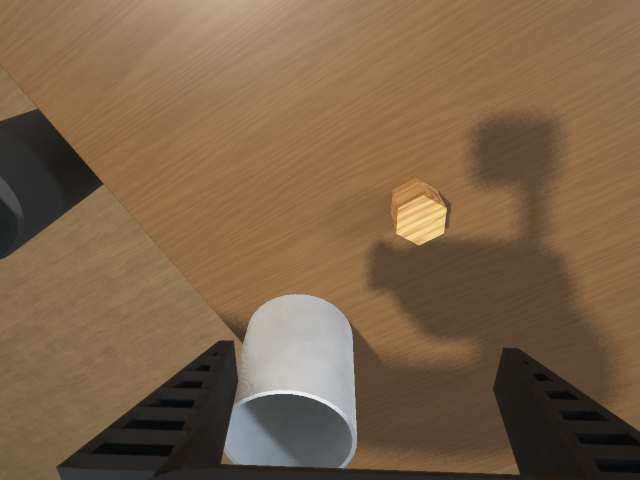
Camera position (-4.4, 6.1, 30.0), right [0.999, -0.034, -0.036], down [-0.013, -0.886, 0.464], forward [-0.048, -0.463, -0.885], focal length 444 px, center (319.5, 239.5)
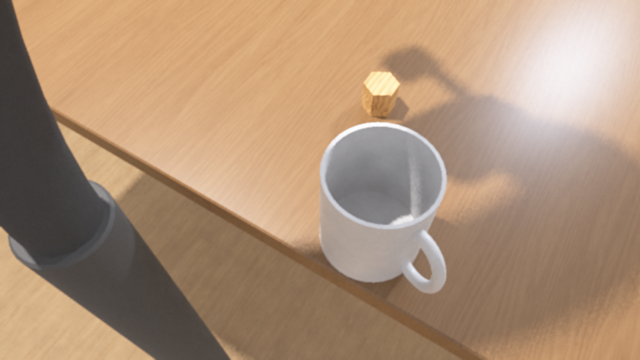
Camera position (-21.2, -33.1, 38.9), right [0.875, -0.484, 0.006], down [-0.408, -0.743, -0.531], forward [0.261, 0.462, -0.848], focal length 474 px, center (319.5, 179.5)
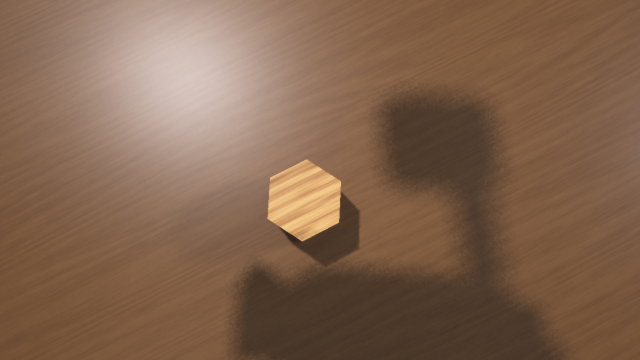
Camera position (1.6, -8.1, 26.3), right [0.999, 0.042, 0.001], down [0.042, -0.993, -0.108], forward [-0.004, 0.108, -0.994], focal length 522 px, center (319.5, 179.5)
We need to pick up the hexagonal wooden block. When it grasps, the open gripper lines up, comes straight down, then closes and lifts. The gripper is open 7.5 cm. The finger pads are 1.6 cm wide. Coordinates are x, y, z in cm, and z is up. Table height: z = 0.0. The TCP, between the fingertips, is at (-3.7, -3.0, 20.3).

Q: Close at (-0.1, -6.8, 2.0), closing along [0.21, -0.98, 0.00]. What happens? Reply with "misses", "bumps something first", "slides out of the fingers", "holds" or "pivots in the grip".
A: holds
